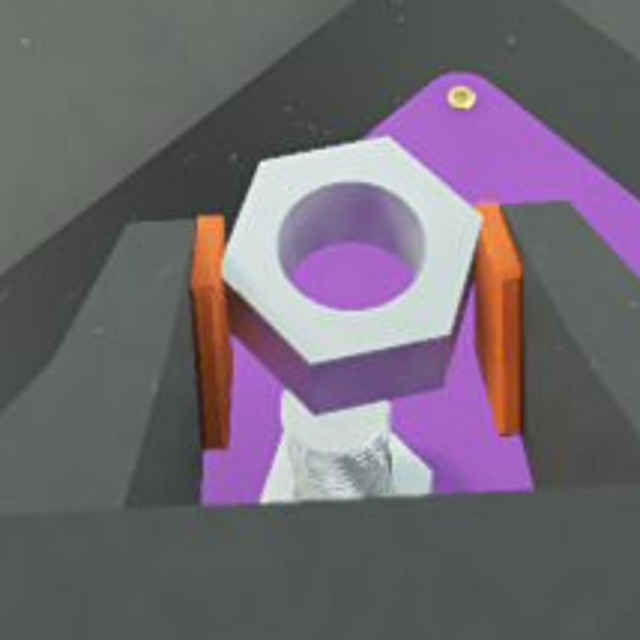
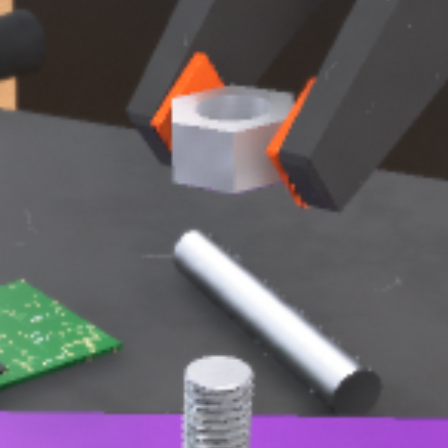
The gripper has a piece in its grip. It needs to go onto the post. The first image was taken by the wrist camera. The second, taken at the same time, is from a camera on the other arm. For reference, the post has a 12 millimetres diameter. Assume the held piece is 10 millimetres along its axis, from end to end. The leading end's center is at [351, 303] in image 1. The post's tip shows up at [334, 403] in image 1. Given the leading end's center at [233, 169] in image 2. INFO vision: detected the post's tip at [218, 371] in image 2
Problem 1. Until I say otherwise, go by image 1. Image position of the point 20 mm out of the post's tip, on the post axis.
[325, 321]
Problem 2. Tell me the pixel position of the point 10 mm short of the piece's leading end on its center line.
[351, 245]
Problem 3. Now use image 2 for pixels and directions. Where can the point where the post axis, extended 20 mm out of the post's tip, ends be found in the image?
[222, 262]
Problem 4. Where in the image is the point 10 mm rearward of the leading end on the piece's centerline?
[232, 108]
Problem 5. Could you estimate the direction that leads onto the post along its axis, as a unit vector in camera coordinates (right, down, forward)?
[0.02, 0.83, 0.56]
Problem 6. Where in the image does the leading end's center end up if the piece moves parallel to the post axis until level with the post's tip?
[226, 355]
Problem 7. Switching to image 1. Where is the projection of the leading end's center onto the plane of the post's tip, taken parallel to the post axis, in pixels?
[362, 449]
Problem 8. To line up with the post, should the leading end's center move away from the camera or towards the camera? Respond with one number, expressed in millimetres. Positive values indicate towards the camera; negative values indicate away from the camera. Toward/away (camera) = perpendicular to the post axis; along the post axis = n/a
-5.3
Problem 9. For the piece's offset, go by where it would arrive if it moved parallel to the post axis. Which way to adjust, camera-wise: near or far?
Far.
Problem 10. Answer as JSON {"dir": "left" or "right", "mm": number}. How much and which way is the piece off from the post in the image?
{"dir": "right", "mm": 2.5}
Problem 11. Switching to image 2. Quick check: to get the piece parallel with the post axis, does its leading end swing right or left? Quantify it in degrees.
2° left
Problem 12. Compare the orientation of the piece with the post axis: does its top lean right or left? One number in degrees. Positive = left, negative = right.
2
